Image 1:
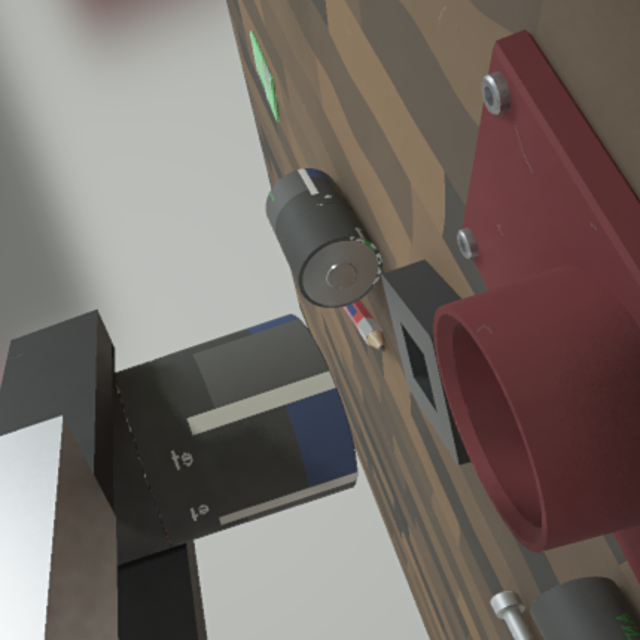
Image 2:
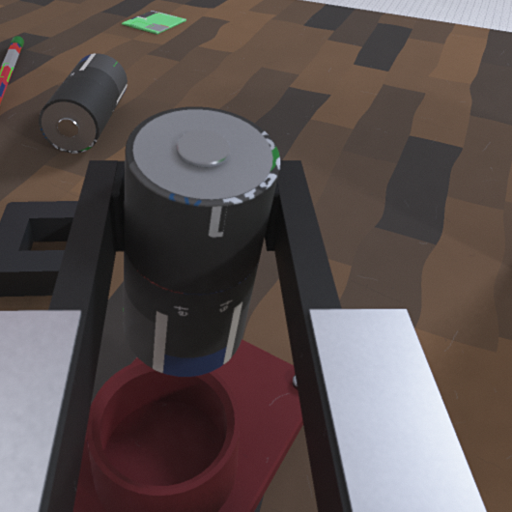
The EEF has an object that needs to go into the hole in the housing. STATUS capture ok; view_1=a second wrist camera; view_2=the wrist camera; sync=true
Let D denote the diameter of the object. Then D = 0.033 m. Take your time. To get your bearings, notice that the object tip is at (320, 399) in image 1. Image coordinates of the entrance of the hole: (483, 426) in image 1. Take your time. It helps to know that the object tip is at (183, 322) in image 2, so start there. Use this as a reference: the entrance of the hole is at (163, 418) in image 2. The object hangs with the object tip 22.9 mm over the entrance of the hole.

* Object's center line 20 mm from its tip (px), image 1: (215, 434)
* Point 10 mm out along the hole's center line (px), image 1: (422, 445)
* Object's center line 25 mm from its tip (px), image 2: (190, 262)
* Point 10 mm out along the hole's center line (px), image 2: (162, 394)
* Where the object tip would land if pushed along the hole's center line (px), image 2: (184, 376)
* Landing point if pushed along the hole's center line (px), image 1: (447, 358)
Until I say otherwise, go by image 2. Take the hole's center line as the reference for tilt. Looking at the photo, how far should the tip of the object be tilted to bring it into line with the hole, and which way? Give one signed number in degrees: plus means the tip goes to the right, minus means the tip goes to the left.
4°
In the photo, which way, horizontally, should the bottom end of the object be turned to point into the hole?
Right
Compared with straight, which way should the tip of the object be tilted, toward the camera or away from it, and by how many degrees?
Toward the camera, 8°
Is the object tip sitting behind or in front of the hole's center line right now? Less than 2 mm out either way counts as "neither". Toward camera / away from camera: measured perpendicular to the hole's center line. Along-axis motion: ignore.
Behind
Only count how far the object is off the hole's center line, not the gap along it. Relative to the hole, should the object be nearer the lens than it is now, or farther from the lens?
Nearer
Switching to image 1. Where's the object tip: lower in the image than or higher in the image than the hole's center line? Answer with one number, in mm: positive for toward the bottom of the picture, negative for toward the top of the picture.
-13
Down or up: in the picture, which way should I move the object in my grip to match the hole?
down
